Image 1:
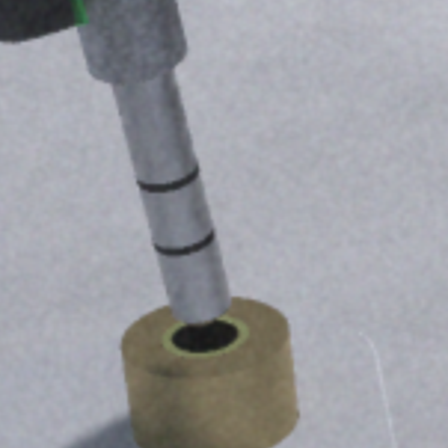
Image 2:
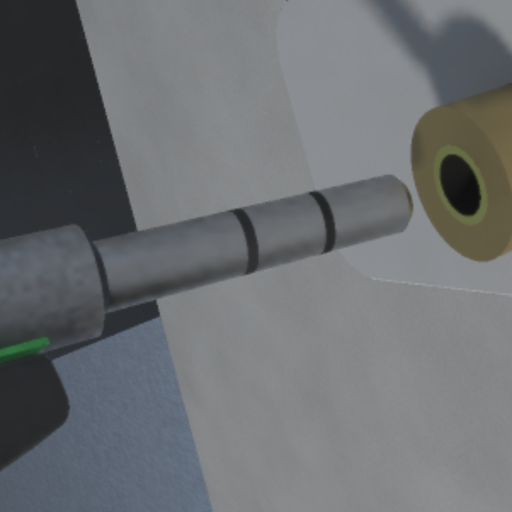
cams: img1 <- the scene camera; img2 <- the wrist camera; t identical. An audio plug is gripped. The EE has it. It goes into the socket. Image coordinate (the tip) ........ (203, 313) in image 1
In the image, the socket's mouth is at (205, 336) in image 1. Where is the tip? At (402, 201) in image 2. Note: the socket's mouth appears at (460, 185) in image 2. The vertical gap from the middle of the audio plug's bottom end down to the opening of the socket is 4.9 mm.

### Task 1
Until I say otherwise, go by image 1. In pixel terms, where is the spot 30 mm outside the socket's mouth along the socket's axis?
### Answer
(173, 73)
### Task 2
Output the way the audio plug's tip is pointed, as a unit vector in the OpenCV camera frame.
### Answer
[0.17, 0.83, 0.52]
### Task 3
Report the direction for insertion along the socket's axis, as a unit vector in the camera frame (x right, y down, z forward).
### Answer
[0.06, 0.88, 0.46]
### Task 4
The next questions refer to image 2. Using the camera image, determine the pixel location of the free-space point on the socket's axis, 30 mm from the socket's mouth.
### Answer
(176, 298)
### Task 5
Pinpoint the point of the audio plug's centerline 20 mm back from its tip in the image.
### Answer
(206, 250)
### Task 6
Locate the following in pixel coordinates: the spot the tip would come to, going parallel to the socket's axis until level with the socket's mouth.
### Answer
(440, 186)
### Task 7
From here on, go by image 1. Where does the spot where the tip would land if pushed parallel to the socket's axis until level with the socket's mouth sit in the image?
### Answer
(208, 354)
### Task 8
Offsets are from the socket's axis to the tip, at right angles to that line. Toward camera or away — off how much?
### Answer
3.9 mm toward the camera.
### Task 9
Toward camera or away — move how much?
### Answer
3.9 mm away from the camera.
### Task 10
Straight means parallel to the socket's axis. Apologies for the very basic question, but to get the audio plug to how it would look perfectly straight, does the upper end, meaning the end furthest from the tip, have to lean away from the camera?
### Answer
Yes
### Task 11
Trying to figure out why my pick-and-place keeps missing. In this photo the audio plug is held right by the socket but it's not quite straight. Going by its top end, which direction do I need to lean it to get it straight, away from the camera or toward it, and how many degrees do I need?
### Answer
Away from the camera, 4°
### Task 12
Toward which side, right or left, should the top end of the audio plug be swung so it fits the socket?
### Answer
right
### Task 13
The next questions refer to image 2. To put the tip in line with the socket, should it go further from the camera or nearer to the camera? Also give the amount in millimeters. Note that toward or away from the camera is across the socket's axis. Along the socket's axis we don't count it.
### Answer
3.8 mm nearer
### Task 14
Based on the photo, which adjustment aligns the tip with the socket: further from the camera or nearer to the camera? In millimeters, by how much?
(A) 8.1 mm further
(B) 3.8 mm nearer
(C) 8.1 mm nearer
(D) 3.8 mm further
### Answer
B
